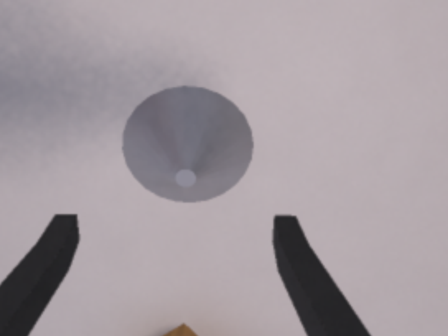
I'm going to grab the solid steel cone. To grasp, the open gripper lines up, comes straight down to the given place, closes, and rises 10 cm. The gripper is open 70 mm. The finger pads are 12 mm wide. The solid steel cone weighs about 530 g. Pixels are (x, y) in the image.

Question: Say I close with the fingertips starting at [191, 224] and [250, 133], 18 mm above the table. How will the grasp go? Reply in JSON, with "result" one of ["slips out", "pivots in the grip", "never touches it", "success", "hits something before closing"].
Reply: {"result": "slips out"}
